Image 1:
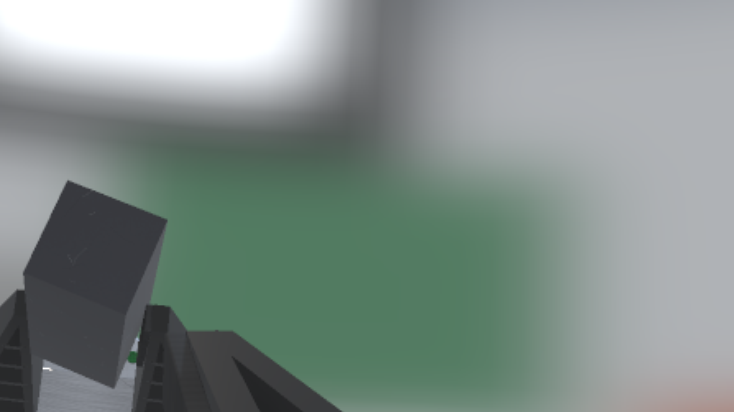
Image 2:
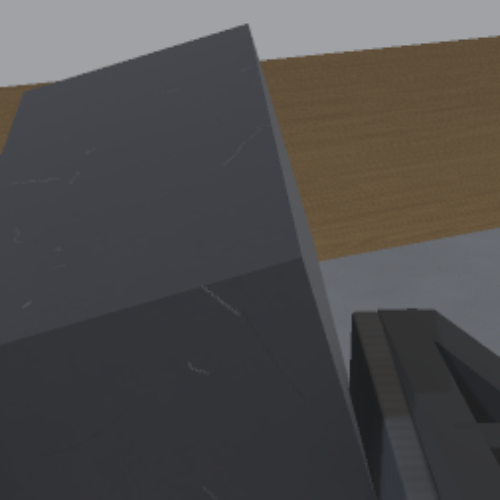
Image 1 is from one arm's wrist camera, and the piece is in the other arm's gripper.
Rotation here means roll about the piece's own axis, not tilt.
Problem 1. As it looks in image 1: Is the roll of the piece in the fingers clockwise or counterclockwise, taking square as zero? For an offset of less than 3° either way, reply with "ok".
Clockwise
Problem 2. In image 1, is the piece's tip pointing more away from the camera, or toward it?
Toward
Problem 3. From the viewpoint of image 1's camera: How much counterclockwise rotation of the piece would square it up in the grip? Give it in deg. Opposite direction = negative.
17
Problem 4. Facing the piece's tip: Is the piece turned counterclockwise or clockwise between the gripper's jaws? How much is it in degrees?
Clockwise, 17°
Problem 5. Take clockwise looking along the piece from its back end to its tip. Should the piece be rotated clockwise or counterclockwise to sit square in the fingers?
Clockwise
